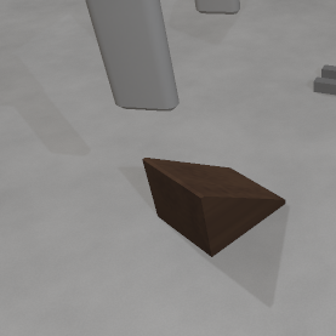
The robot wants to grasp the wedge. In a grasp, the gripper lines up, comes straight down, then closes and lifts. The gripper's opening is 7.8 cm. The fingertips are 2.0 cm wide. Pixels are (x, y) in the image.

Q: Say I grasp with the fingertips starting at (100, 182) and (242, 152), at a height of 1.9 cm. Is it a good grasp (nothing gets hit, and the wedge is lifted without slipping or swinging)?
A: No
